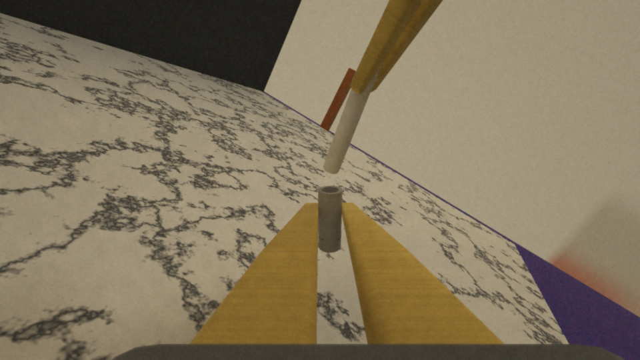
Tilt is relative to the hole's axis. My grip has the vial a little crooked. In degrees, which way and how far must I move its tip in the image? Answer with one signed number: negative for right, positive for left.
-18°
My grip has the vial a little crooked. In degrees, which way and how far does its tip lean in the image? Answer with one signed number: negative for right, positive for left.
18°
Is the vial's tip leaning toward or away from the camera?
It's leaning away from the camera.
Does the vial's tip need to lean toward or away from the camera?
It needs to lean toward the camera.
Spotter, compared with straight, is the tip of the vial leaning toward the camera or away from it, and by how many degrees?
Away from the camera, 10°
